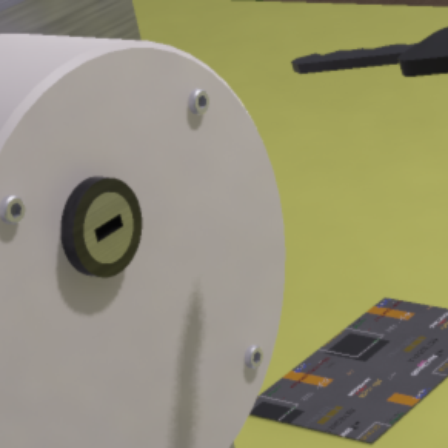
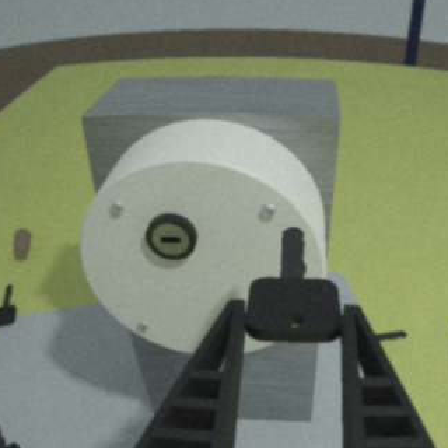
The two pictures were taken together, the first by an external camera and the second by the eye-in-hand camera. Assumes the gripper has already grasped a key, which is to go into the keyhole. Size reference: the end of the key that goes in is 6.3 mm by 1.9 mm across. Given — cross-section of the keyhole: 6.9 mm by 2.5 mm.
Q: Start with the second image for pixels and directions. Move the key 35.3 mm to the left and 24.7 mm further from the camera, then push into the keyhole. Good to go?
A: No. Swing the key's rear end 8 degrees further from the camera, pivoting on its leading end. Then make that move, and slide it straight in.
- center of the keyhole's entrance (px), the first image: [108, 227]
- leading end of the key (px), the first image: [295, 64]
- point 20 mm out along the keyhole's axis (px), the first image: [200, 240]
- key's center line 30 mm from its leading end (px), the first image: [435, 49]
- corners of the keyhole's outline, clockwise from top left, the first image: [93, 229], [120, 213], [123, 226], [97, 242]
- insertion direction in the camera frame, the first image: [-0.88, -0.14, 0.46]
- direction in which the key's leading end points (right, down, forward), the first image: [-0.86, -0.01, 0.51]
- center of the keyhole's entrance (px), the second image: [170, 239]
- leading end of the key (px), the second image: [293, 229]
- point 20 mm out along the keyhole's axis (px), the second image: [156, 279]
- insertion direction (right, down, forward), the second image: [-0.02, -0.67, 0.74]
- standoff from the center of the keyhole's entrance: 15.2 mm
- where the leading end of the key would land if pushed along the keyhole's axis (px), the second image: [294, 200]
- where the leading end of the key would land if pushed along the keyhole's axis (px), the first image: [228, 60]
